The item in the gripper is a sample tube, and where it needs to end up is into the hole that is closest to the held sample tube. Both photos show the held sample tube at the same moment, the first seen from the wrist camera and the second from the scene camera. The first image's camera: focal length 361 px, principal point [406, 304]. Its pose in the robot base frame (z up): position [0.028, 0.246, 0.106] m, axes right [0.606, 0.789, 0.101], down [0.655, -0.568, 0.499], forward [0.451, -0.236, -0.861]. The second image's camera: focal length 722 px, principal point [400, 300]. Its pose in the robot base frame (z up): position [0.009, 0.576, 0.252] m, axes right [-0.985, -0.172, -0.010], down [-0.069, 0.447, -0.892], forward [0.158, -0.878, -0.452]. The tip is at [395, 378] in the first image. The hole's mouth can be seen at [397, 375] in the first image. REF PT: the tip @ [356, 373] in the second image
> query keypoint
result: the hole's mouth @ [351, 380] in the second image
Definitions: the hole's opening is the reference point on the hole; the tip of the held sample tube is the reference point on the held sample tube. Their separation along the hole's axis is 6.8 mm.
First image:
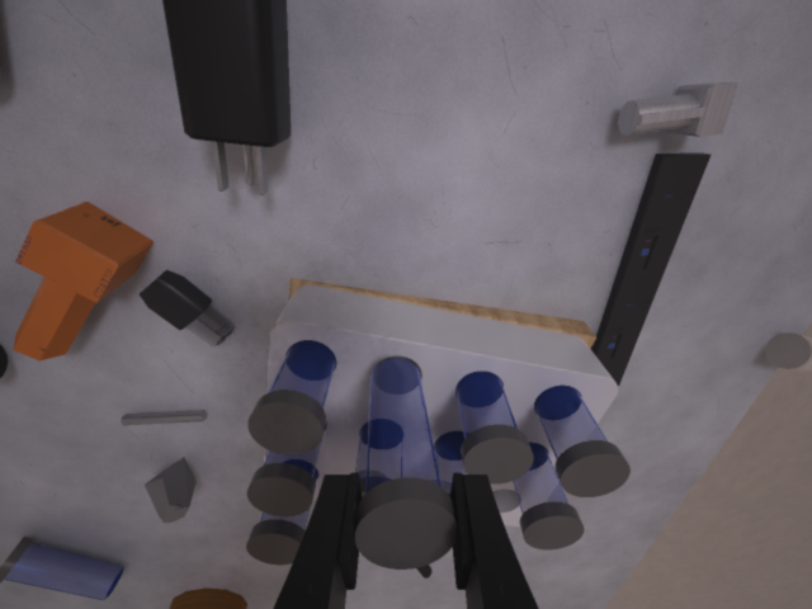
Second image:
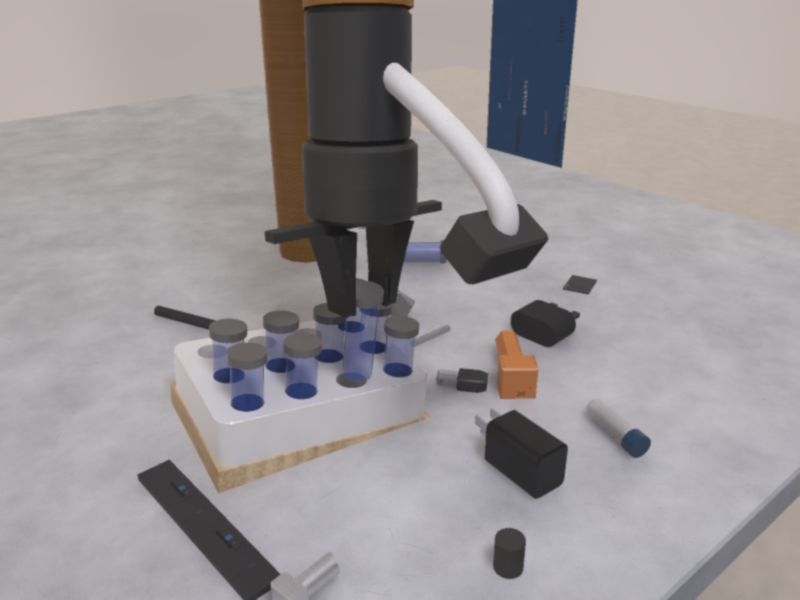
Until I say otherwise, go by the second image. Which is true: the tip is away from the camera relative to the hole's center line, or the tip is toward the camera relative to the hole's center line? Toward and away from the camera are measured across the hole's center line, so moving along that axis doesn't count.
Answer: Toward
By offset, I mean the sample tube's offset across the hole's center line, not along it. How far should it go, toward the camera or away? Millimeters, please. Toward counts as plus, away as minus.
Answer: -2.9 mm
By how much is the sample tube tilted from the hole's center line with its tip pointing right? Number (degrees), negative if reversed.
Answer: -1
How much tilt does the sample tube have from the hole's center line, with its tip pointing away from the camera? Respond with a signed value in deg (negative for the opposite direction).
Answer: 7
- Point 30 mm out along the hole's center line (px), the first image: [395, 434]
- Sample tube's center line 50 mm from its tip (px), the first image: [403, 488]
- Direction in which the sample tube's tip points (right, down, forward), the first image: [-0.07, -0.38, 0.92]
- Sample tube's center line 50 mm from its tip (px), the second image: [363, 308]
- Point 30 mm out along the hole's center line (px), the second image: [353, 339]
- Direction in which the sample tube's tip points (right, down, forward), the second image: [-0.11, 0.85, 0.52]
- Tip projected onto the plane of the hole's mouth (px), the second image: [356, 382]
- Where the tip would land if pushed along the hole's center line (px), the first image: [395, 367]
